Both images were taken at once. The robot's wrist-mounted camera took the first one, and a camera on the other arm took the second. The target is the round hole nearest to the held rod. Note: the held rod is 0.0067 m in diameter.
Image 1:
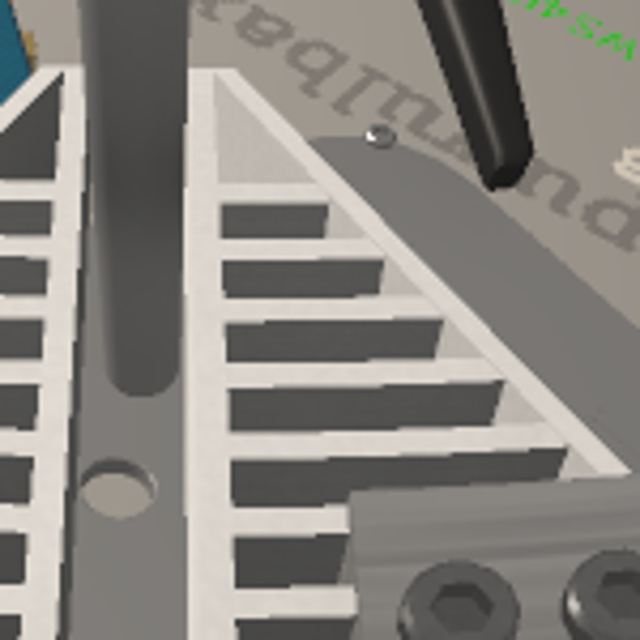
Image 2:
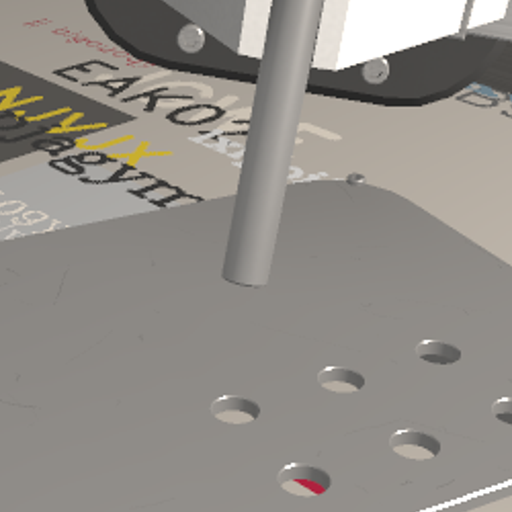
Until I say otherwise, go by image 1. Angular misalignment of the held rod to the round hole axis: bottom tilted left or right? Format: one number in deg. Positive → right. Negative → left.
4

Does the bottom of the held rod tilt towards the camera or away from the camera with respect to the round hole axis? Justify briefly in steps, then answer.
If it were straight, the held rod would be seen about 40° from end-on
It's seen about 23° from end-on
Its back end leans 40 - 23 = 17° towards the camera, so its bottom points away from the camera
=> away

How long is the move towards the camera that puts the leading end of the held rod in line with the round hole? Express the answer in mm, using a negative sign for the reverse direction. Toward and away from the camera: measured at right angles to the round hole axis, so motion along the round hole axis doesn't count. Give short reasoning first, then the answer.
Image 1: bottom at (141, 365), round hole at (117, 487)
Image 2: bottom at (243, 281), round hole at (235, 409)
Let g be the gap along the axis, d the offset away from image 1's camera, and s the offset to the right in image 1
s ≈ 0.2 mm
In image 1 it looks 11.3 mm out along the axis: 0.57 g + 0.82 d = 11.3
In image 2 it looks 18.5 mm out along the axis: 0.83 g - 0.55 d + 0.09 s = 18.5
Solving: g = 21.5 mm, d = -1.2 mm
=> -1.2
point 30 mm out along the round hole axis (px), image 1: (152, 292)
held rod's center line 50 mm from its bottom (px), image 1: (134, 46)
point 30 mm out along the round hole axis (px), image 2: (246, 230)
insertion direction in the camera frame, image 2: [-0.04, 0.79, 0.61]
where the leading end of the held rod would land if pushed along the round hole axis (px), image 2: (235, 404)
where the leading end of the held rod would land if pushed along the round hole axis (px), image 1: (117, 497)
